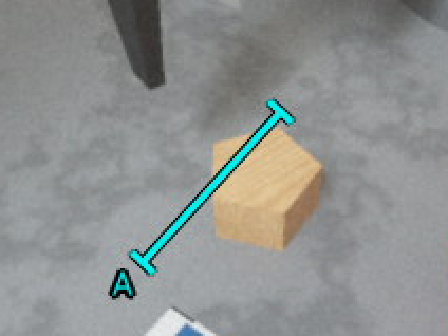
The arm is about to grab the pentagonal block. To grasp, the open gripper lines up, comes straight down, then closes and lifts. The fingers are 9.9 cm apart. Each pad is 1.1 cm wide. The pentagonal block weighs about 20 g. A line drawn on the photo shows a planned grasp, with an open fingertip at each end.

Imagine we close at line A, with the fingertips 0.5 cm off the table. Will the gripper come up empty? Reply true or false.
true
